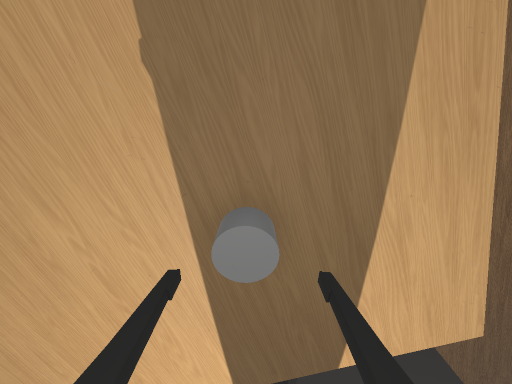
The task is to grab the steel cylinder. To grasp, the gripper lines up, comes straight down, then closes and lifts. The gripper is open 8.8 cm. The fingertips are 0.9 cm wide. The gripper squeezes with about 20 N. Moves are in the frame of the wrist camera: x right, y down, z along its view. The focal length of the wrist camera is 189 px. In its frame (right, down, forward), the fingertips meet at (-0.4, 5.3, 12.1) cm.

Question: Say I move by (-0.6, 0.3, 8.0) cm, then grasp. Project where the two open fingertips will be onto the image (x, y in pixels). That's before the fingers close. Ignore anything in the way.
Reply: (205, 244) and (287, 246)

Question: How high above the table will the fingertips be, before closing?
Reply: 2.9 cm

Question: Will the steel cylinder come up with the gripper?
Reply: Yes.

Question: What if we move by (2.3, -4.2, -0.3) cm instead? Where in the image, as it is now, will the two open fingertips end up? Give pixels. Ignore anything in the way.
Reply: (215, 208) and (356, 211)

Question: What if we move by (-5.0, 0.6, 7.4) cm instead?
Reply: (161, 248) and (247, 250)

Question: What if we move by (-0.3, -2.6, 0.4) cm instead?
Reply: (179, 231) and (312, 234)

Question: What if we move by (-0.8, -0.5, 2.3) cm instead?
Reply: (182, 254) and (297, 256)

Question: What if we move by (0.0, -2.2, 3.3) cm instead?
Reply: (197, 229) and (305, 231)

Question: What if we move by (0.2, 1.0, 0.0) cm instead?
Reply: (183, 290) and (320, 292)

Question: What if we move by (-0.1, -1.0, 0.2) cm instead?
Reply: (181, 257) and (316, 259)

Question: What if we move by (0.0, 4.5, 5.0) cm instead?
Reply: (202, 300) and (300, 301)
